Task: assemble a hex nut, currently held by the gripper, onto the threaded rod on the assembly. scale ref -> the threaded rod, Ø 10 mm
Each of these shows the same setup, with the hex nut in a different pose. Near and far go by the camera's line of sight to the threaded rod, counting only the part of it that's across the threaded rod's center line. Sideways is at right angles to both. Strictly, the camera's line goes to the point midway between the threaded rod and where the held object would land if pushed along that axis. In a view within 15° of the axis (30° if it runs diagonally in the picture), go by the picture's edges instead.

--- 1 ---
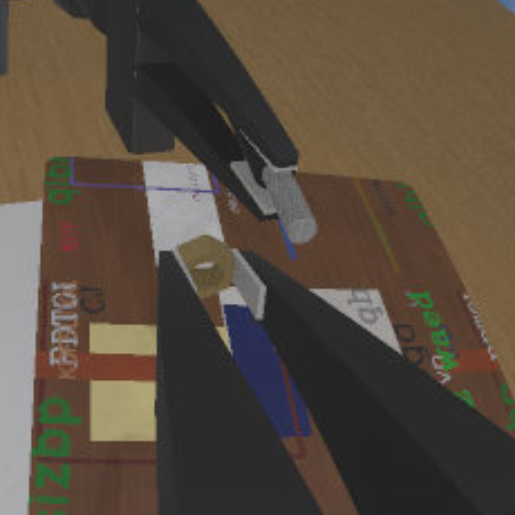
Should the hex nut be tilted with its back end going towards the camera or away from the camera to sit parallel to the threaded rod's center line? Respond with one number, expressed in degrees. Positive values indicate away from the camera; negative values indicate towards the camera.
0
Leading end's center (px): (201, 256)
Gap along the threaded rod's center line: 0.1 mm

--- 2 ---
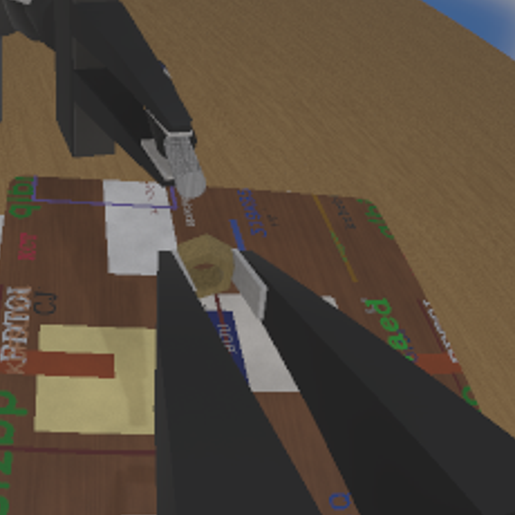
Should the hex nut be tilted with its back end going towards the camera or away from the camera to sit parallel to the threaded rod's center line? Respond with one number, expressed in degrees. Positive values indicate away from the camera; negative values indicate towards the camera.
-4
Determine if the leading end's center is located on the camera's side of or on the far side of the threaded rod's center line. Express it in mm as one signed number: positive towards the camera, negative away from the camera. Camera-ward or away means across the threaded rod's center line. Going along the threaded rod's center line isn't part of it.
-10.1
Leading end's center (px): (202, 256)
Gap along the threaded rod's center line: 22.9 mm

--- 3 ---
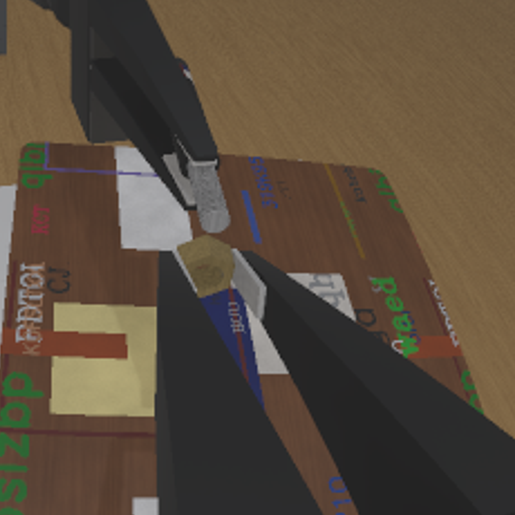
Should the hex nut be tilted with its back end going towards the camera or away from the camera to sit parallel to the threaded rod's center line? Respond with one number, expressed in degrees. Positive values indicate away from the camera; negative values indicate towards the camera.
-2
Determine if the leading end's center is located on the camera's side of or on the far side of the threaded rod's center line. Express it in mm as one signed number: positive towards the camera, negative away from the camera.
3.7
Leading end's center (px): (201, 256)
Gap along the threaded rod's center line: 16.7 mm

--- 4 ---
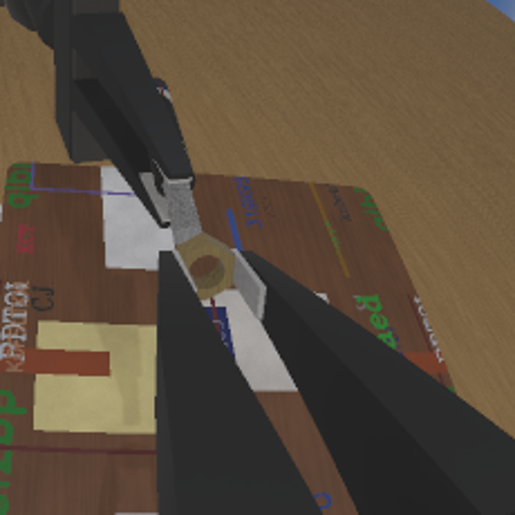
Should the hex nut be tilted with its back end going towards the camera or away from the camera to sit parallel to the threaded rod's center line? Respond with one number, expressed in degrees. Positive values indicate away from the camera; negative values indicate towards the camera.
17
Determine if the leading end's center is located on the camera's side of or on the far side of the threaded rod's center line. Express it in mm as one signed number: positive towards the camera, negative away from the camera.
5.8
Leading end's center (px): (200, 260)
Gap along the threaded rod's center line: 17.0 mm

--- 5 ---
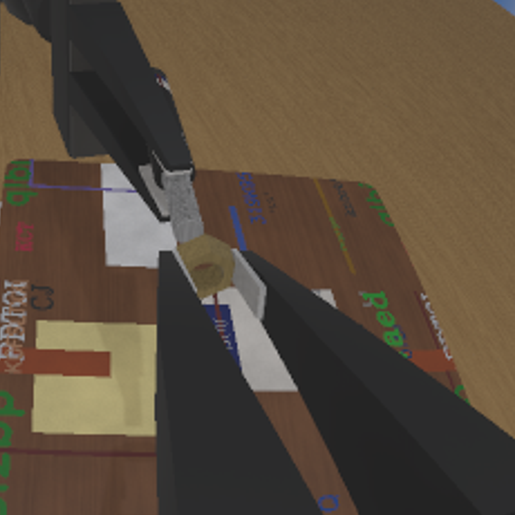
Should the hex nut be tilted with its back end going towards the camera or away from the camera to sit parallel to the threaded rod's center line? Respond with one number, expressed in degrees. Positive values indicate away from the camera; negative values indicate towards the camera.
1
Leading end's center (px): (200, 256)
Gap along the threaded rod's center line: 11.1 mm

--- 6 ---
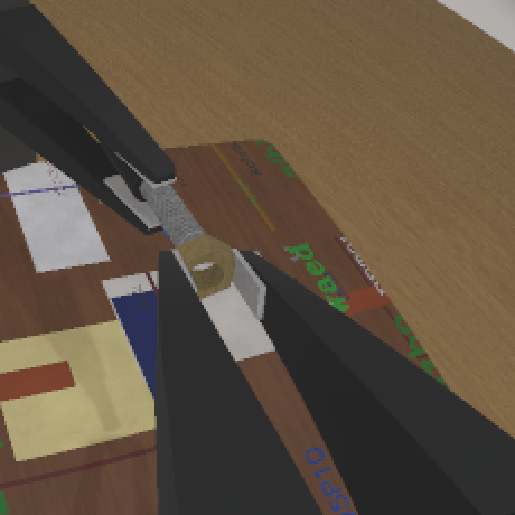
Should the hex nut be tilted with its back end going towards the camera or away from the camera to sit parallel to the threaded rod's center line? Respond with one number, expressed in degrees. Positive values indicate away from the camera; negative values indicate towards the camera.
11
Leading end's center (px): (201, 256)
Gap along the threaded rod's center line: 5.8 mm
